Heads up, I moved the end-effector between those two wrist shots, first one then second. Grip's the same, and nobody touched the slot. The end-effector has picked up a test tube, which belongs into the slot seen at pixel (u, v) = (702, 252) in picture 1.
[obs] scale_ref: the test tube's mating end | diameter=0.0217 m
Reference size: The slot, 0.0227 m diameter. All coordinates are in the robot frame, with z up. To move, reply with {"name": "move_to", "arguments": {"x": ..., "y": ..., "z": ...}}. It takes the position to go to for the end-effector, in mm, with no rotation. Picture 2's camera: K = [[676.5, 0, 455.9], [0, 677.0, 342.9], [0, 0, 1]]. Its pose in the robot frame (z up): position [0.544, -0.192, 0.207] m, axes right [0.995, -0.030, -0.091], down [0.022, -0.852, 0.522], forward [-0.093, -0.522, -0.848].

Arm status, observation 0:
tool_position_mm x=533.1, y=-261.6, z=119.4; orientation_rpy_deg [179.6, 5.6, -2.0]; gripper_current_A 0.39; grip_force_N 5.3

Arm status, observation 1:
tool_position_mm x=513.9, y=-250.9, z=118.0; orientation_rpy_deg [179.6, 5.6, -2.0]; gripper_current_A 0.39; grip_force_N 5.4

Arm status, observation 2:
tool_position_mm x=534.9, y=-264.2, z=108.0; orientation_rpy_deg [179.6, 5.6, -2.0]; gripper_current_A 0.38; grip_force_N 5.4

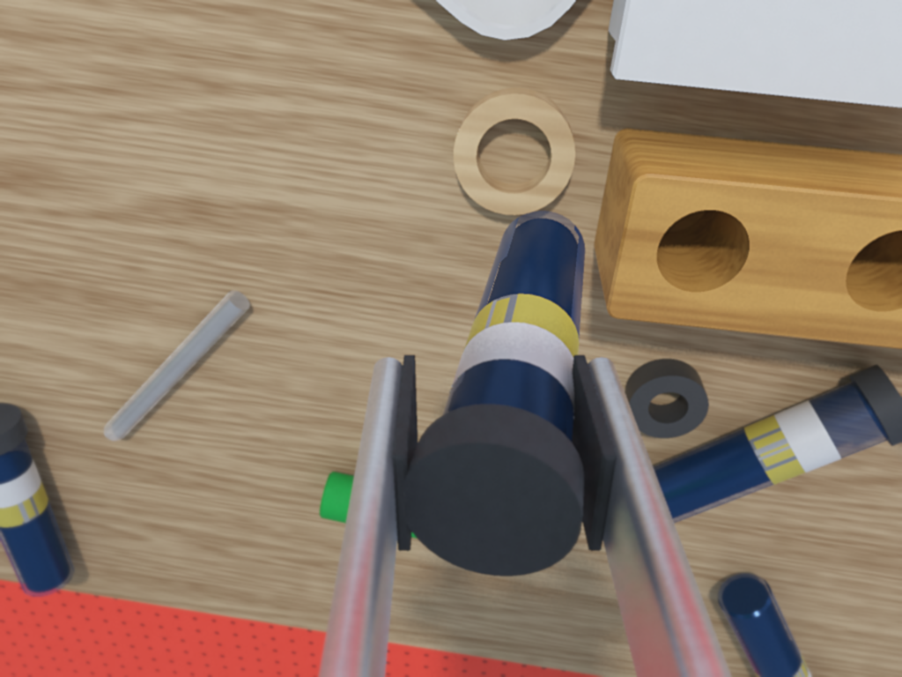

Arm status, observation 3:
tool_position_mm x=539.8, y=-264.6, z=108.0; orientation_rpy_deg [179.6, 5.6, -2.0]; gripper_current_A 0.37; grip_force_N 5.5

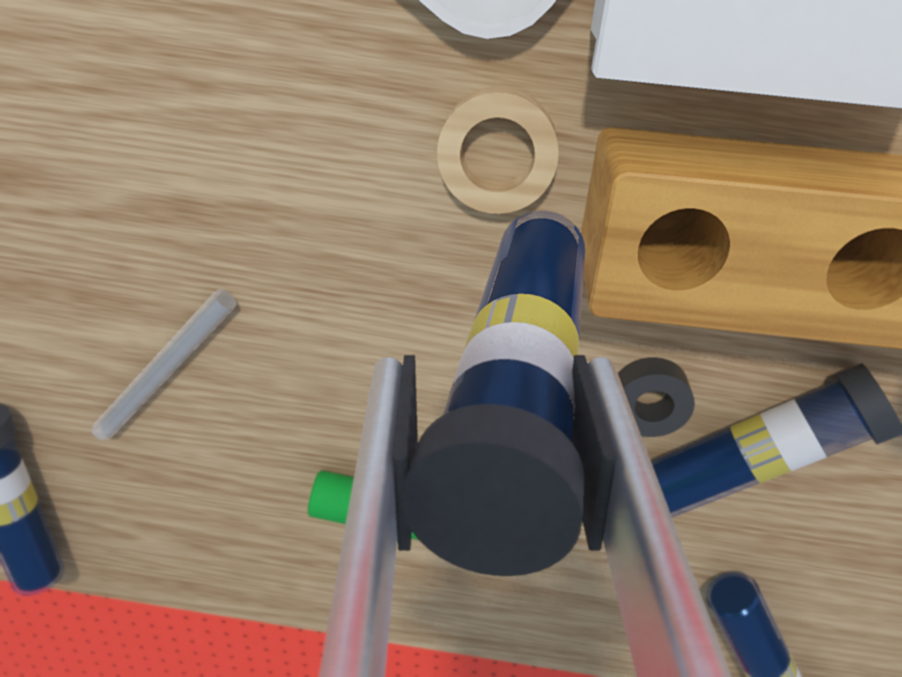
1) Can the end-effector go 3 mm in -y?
{"name": "move_to", "arguments": {"x": 539.8, "y": -267.6, "z": 108.0}}
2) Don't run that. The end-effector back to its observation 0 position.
{"name": "move_to", "arguments": {"x": 533.1, "y": -261.6, "z": 119.4}}
